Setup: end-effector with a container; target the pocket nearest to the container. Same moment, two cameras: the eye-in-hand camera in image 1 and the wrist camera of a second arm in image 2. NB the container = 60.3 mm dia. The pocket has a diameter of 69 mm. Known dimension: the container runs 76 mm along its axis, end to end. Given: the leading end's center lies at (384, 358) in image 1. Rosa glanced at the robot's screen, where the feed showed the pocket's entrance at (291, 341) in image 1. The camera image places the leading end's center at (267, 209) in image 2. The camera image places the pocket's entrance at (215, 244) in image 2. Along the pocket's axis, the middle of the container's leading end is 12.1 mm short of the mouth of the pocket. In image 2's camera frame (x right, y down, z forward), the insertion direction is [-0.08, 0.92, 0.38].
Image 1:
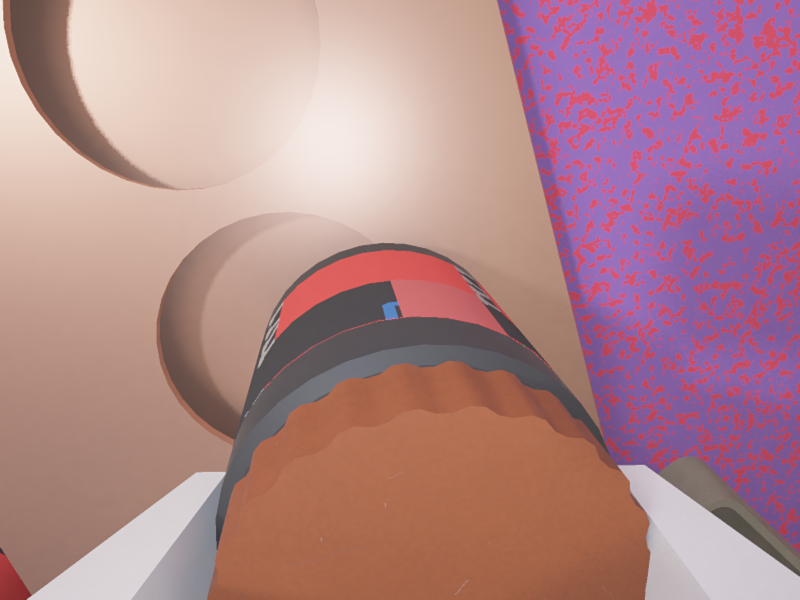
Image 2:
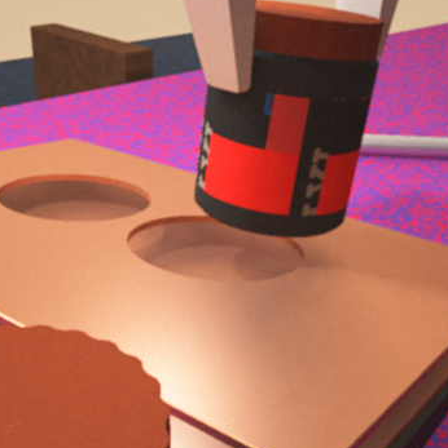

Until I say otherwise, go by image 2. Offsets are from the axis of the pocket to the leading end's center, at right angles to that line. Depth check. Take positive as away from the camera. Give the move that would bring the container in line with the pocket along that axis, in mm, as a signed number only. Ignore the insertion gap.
-14.7

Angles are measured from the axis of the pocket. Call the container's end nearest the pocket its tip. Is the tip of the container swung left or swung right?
It's swung left.

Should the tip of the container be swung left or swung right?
It should be swung right.

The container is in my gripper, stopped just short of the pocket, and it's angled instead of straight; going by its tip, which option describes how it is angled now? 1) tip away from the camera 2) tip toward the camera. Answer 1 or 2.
1

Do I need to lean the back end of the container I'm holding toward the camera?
No.

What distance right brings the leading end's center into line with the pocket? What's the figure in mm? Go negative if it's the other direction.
-18.8
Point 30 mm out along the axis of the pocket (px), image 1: (282, 388)
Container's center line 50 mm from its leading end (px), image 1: (411, 480)
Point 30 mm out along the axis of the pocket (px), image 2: (223, 170)
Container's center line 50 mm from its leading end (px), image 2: (289, 83)
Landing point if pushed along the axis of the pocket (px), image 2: (264, 237)
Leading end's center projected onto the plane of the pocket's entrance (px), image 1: (380, 341)

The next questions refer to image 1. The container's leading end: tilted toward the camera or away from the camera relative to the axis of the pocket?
Toward

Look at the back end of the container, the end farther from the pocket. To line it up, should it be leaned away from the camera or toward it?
Toward it

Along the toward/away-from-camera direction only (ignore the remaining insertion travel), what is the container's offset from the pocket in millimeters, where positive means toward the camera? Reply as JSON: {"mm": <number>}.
{"mm": -0.9}

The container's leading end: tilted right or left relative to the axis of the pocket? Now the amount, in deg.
0°

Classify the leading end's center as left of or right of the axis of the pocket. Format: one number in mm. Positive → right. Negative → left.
23.9

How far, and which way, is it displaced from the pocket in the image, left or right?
23.9 mm right
